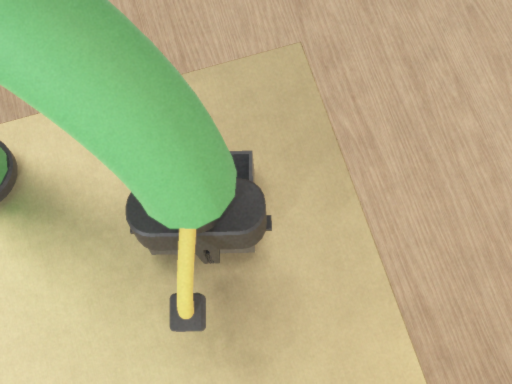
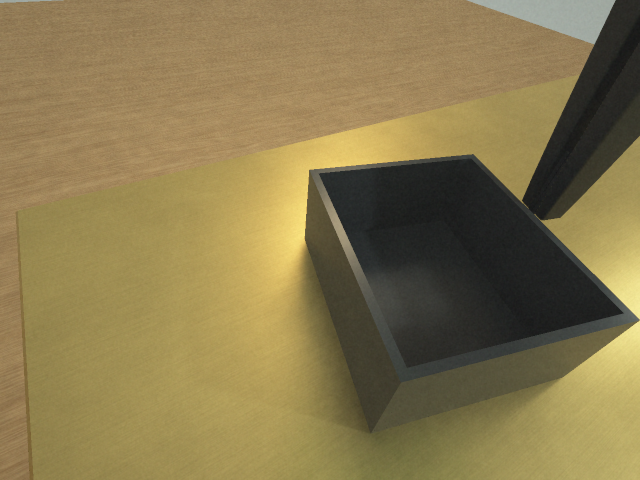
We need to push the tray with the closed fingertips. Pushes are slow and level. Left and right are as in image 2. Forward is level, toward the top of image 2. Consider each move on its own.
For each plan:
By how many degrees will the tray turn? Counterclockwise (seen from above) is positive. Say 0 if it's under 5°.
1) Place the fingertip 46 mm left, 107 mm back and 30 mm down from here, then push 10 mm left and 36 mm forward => 0
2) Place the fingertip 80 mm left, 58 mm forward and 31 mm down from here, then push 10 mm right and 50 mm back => 0
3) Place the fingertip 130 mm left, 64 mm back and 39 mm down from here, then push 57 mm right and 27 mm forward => 0
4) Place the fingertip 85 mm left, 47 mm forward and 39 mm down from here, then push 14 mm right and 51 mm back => 0
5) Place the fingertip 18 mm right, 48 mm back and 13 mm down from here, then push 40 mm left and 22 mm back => -17
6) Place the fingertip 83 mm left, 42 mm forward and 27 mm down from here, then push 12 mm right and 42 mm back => 0
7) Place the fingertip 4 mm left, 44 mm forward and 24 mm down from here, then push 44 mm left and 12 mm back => 15
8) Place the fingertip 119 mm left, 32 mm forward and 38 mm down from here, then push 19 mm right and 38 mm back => 7
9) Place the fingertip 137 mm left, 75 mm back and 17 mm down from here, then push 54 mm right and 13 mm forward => 9
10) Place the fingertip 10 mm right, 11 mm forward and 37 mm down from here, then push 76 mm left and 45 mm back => 0
